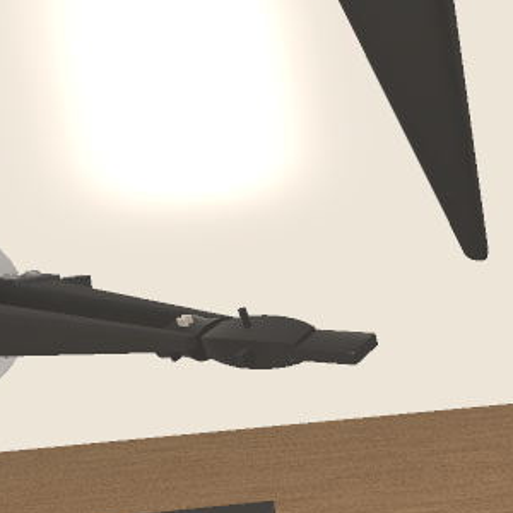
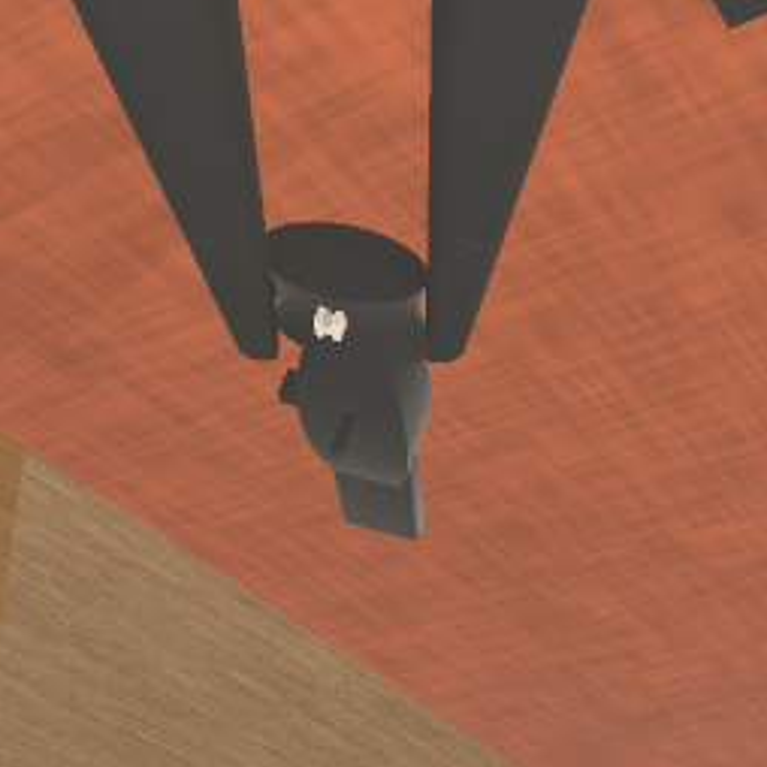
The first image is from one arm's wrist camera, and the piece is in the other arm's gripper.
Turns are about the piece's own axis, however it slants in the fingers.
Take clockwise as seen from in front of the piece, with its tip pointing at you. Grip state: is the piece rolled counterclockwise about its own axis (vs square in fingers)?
Yes

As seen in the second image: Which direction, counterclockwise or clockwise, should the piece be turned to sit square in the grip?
Counterclockwise
